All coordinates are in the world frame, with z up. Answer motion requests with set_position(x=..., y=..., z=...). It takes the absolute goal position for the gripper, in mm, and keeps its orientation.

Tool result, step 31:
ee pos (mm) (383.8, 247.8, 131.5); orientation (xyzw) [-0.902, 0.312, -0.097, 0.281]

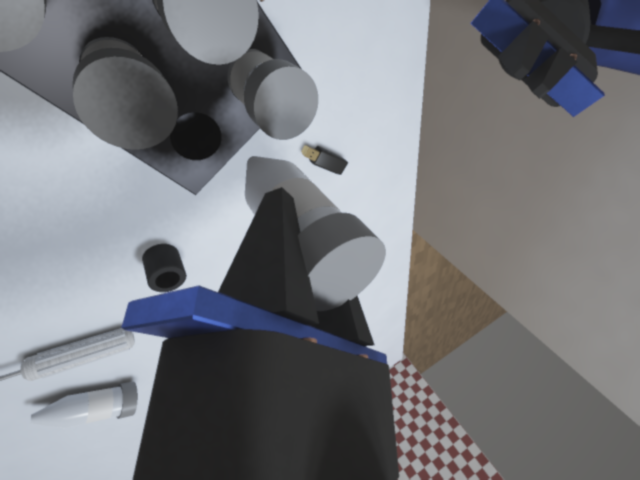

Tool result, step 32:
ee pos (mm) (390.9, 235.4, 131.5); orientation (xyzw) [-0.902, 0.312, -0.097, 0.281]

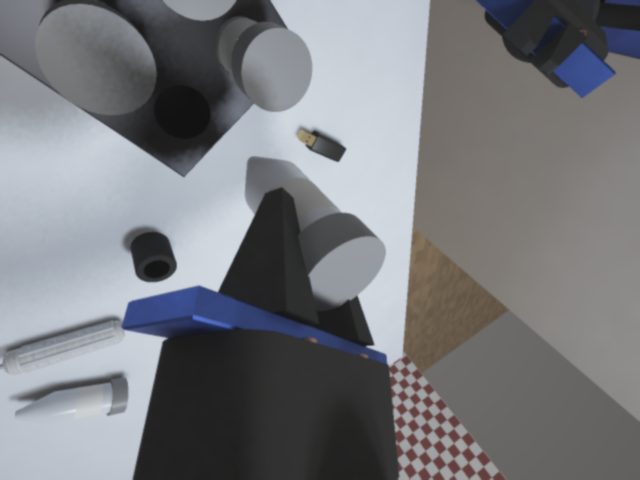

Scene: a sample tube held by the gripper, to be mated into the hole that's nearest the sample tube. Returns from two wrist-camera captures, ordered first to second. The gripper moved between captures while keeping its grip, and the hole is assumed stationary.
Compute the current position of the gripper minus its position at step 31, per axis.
(7.1, -12.4, 0.0)
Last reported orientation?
[-0.902, 0.312, -0.097, 0.281]
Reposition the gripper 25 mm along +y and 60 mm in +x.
set_position(x=450.9, y=260.4, z=131.5)
